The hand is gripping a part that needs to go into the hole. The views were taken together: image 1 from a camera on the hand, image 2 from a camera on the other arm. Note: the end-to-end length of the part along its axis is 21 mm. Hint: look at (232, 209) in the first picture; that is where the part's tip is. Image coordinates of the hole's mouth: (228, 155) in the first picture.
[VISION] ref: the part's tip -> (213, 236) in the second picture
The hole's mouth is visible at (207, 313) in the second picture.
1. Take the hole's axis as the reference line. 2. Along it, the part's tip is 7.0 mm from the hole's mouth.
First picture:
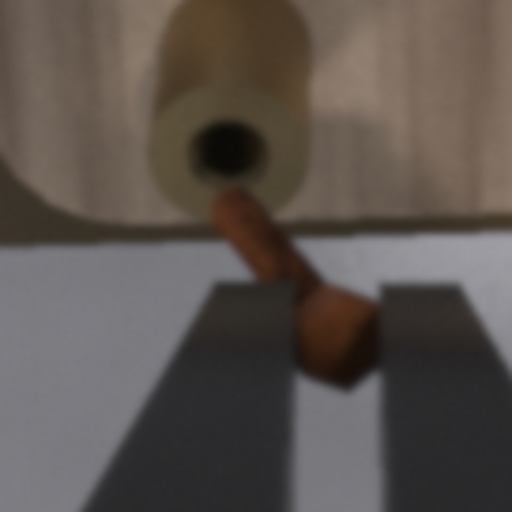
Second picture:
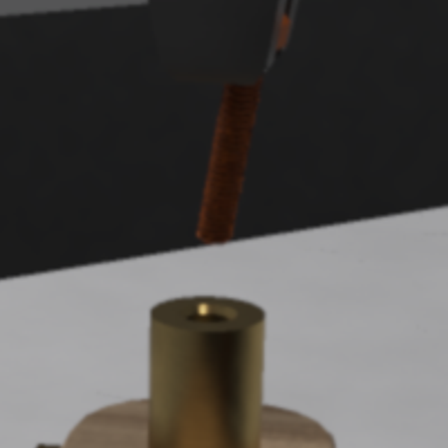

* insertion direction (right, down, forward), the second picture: [-0.01, 0.93, 0.37]
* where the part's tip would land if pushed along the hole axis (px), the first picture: (236, 149)
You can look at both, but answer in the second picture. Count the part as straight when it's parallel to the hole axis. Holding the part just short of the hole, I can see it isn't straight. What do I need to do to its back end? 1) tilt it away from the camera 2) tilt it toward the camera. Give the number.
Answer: 1
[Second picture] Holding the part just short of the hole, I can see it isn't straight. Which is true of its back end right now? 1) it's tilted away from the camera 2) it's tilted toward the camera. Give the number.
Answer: 2
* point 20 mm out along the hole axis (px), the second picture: (213, 81)
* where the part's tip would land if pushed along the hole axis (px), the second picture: (211, 315)
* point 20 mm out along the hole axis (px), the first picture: (214, 341)
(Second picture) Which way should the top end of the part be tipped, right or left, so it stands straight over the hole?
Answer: It should be tipped left.
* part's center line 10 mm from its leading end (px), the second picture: (233, 136)
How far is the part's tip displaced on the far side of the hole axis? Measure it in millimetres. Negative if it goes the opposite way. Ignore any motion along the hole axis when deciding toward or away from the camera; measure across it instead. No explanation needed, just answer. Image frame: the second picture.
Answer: -0.6
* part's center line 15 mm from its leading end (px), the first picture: (308, 301)
